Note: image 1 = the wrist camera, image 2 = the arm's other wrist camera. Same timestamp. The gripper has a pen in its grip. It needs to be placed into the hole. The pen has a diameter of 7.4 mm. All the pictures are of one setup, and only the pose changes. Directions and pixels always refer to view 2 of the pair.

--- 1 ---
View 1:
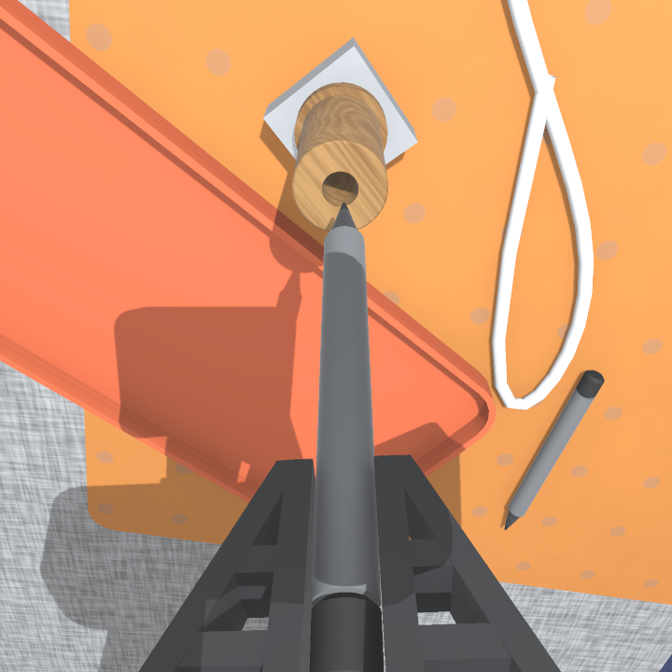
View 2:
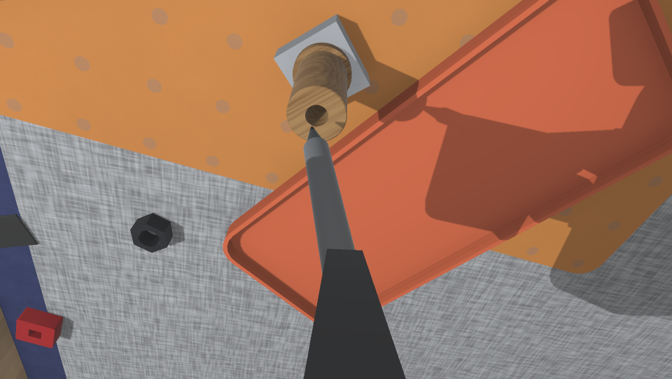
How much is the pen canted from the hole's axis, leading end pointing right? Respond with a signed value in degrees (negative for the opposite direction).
-9

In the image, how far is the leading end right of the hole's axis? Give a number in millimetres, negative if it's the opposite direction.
-1

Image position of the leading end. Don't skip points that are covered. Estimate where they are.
(311, 127)

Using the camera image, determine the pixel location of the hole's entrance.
(316, 115)

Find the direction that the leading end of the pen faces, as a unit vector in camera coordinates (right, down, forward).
[-0.14, -0.58, 0.80]

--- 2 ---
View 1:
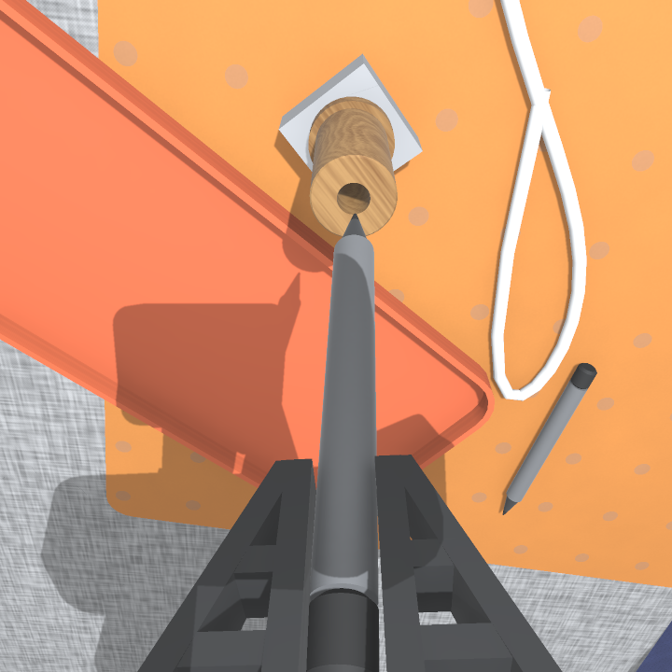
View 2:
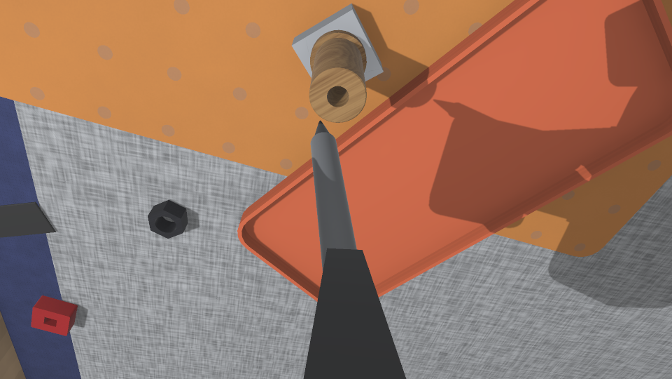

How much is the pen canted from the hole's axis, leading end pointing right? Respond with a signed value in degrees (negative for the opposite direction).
-6

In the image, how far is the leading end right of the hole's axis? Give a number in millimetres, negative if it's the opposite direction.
-5

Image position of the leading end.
(320, 121)

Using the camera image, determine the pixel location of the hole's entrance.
(337, 96)

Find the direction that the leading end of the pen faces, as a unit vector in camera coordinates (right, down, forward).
[-0.10, -0.60, 0.79]

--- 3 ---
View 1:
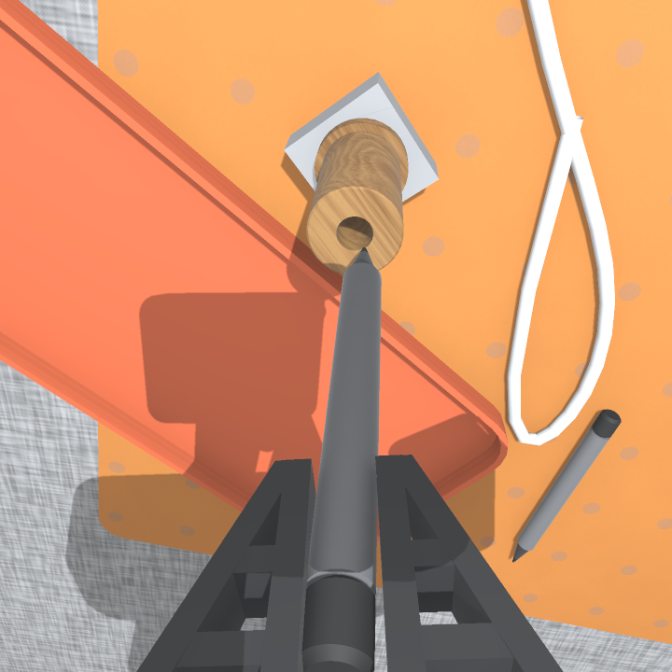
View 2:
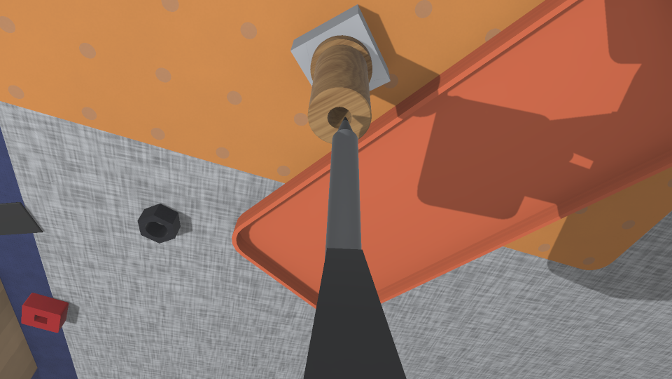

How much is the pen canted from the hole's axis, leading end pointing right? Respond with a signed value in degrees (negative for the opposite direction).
0

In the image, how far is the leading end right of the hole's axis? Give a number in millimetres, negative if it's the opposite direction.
+2

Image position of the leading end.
(345, 118)

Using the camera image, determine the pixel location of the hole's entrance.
(339, 117)

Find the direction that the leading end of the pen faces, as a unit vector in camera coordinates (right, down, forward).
[0.02, -0.62, 0.79]

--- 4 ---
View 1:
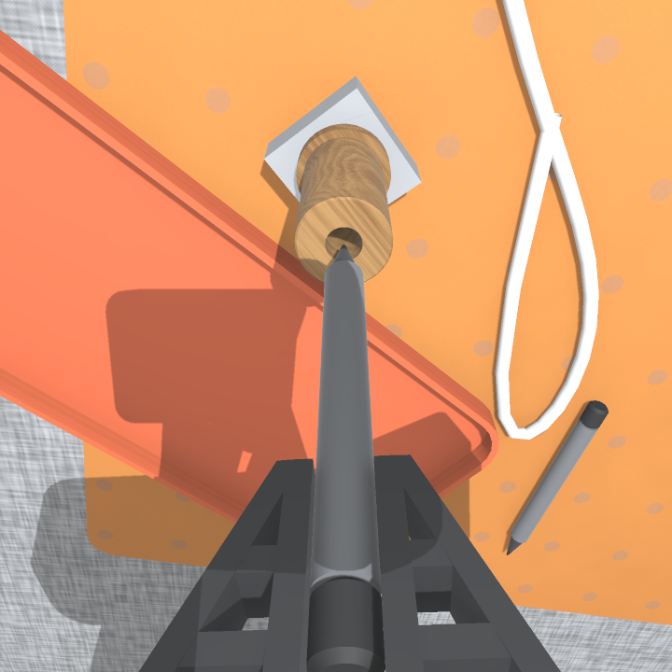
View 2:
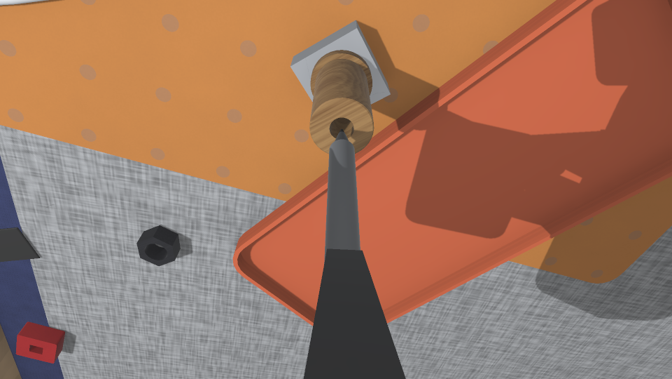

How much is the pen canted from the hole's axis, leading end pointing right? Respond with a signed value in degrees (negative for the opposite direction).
0

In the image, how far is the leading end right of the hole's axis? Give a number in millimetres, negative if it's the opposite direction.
0

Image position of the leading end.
(341, 129)

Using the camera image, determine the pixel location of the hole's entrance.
(341, 128)

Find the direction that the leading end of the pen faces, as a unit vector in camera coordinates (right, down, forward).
[0.01, -0.57, 0.82]
